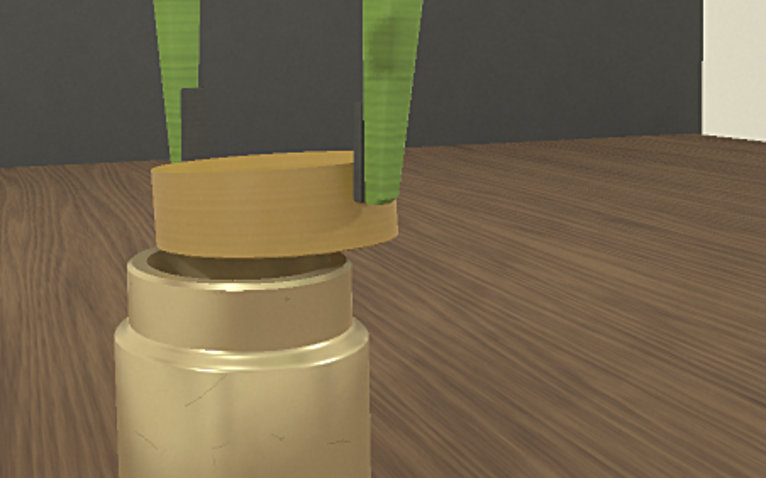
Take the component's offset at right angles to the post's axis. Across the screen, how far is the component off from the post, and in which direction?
9.2 mm to the right
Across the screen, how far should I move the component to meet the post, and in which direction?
9.2 mm to the left
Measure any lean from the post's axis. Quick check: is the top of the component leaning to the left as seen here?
Yes.
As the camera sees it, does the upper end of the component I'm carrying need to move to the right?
Yes
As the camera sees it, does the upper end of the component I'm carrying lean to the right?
No
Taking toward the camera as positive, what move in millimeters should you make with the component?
8.7 mm
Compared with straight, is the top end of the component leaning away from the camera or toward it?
Away
